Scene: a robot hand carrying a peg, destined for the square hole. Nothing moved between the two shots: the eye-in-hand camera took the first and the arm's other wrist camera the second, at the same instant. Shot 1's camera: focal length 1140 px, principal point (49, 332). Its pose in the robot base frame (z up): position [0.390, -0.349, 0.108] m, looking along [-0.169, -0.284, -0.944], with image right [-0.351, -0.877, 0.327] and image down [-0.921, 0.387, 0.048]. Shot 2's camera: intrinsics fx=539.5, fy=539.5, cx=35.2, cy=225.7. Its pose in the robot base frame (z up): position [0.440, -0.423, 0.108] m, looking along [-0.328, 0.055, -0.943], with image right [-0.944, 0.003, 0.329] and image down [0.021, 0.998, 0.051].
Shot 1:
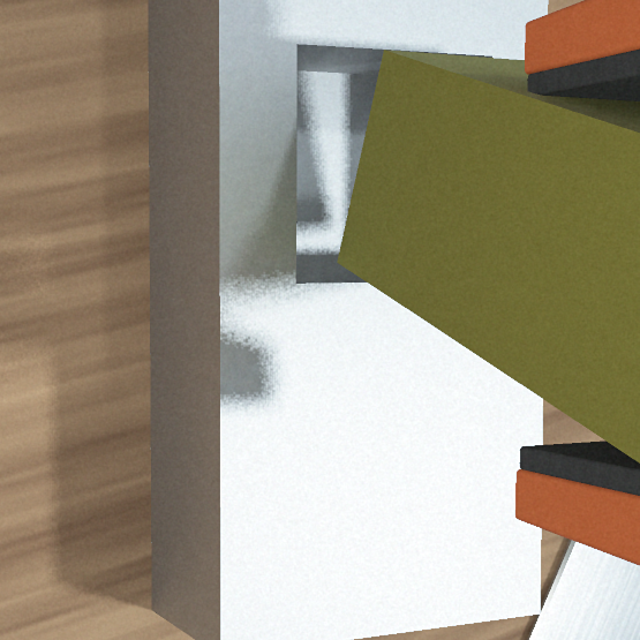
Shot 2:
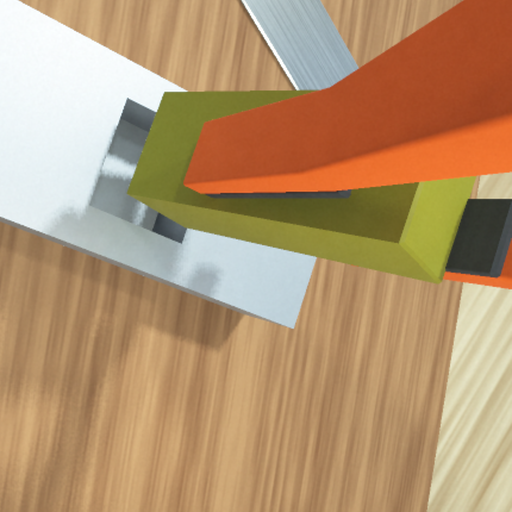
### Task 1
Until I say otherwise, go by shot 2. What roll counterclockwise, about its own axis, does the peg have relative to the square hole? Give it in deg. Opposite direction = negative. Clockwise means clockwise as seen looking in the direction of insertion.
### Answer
-1
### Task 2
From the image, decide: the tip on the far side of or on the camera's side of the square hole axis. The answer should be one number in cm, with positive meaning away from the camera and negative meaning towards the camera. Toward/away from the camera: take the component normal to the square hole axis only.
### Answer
+0.09
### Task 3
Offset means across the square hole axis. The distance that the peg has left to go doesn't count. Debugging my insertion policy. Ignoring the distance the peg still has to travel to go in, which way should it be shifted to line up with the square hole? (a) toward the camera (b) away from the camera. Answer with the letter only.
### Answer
a
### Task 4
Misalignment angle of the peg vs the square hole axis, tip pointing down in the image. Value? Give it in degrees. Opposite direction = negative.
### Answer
-10
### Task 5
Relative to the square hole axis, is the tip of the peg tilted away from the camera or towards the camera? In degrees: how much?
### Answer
Towards, 18°
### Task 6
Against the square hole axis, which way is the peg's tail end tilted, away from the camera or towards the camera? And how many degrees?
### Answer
Away, 18°
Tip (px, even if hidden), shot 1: (448, 162)
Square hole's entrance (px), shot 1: (397, 166)
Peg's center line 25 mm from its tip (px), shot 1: (613, 235)
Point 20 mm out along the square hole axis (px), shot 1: (522, 148)
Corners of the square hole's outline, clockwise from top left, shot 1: (296, 44), (492, 56), (490, 280), (296, 283)
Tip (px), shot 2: (173, 163)
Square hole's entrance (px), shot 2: (155, 172)
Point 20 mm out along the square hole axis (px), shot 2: (209, 168)
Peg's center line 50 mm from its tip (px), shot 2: (438, 193)
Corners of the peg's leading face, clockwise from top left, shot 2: (162, 94), (214, 138), (183, 225), (126, 192)
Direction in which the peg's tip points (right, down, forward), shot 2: [-0.61, -0.18, 0.77]
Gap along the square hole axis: 0.64 cm
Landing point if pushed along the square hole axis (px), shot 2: (158, 165)
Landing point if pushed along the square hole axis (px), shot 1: (411, 167)
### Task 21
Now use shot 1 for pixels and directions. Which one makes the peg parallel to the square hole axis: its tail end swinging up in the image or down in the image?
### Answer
Up
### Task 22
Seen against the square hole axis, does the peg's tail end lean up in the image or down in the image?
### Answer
Down
